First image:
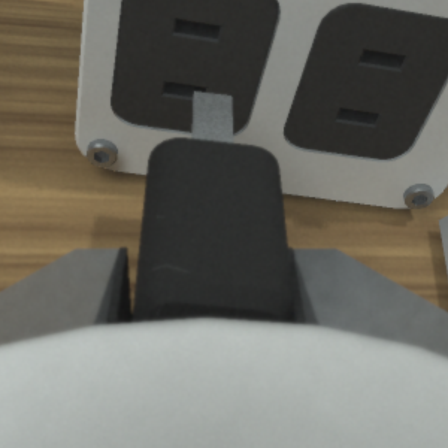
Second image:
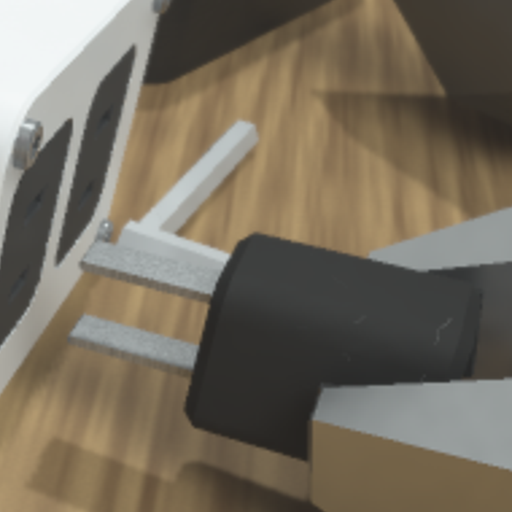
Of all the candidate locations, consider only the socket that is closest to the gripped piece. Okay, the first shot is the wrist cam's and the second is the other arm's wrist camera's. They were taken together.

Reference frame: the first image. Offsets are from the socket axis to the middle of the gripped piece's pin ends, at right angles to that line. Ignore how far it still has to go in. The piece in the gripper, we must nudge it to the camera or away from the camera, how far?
To the camera, 7.7 mm.
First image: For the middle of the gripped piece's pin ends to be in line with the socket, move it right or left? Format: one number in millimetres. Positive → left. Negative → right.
2.9
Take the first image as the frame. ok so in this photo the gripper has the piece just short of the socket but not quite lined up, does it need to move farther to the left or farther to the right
farther to the left
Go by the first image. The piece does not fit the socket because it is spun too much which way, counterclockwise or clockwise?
counterclockwise
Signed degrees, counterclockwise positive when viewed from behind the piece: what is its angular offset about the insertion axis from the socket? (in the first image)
+2.7
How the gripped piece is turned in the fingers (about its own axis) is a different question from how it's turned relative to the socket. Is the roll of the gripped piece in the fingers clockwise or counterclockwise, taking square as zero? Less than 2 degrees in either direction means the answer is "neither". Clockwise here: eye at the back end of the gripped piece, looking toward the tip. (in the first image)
clockwise
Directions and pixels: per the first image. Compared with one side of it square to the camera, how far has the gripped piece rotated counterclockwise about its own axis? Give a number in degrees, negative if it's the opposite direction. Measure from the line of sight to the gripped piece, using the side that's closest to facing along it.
-7.6
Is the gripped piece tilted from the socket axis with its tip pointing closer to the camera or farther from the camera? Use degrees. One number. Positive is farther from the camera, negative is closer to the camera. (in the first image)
3.3
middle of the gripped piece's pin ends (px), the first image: (207, 126)
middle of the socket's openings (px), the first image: (190, 62)
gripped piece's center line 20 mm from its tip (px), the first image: (206, 204)
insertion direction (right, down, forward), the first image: [0.00, -0.74, 0.68]
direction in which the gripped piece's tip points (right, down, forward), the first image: [0.00, -0.69, 0.72]
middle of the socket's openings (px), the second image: (27, 245)
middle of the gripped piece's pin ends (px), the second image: (80, 292)
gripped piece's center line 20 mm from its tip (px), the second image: (220, 330)
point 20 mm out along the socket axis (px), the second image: (167, 288)
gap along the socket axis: 7.9 mm
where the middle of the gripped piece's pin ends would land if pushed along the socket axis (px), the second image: (27, 275)
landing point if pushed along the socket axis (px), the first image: (207, 98)
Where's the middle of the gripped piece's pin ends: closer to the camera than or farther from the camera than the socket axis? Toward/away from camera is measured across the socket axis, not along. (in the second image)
farther
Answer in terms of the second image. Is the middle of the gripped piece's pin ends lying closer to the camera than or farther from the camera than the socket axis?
farther
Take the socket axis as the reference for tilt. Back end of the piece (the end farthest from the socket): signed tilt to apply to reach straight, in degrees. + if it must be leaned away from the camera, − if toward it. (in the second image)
2.4°
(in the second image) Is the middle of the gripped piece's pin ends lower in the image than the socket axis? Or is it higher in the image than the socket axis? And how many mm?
4.0 mm lower
